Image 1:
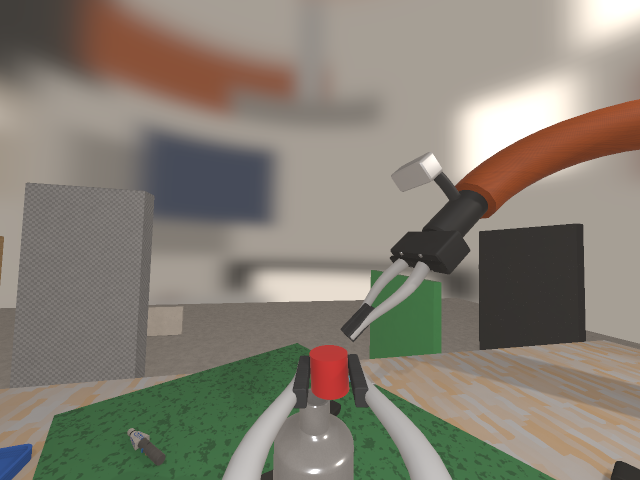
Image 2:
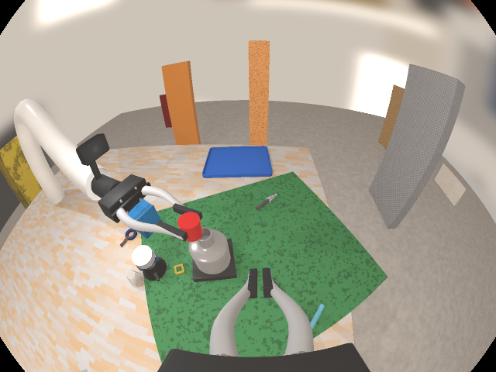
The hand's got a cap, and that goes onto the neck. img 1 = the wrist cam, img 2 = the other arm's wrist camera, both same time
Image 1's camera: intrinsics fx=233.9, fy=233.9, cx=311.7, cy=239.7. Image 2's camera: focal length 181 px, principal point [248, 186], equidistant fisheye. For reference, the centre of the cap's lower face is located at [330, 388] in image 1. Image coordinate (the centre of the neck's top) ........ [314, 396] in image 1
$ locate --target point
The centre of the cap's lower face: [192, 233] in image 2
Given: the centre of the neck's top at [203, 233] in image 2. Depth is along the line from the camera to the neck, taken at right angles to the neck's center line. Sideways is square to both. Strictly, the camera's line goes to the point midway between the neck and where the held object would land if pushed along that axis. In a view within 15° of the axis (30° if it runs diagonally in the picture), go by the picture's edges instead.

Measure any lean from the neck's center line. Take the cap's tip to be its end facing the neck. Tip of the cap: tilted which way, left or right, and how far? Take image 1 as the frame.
4° to the right
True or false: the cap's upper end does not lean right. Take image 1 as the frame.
true
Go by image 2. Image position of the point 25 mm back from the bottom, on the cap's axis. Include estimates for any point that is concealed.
[188, 220]
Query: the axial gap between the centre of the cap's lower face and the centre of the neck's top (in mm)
11.4 mm
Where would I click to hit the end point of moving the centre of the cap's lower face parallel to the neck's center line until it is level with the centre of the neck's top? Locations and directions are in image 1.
[329, 404]
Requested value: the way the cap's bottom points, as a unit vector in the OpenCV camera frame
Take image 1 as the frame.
[0.05, 1.00, -0.04]
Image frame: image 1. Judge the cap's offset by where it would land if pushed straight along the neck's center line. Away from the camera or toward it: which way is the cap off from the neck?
toward
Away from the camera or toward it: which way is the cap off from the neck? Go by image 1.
toward
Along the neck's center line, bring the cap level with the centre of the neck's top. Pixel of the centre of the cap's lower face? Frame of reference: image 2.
[194, 238]
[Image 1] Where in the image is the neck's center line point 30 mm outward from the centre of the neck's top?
[315, 356]
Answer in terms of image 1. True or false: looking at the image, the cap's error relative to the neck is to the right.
True
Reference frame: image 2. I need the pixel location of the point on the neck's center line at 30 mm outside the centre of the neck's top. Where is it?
[198, 219]
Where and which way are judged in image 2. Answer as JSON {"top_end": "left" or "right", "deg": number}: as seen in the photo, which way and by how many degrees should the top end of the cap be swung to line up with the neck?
{"top_end": "left", "deg": 3}
